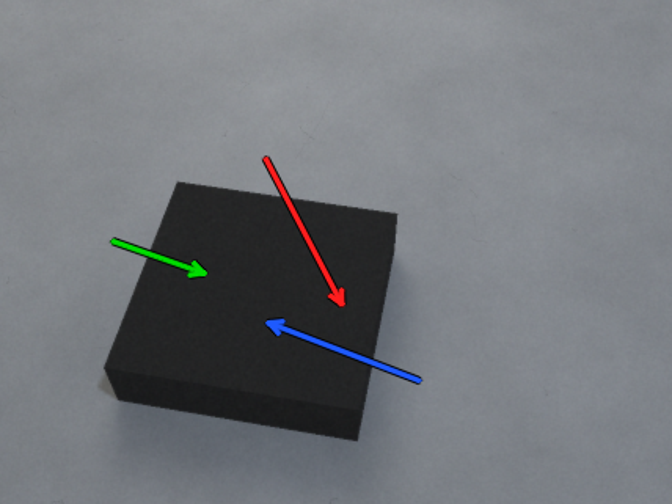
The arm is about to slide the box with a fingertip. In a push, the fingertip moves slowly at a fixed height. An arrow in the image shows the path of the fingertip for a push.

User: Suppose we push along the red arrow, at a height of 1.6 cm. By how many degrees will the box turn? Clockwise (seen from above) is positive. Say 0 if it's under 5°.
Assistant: 35
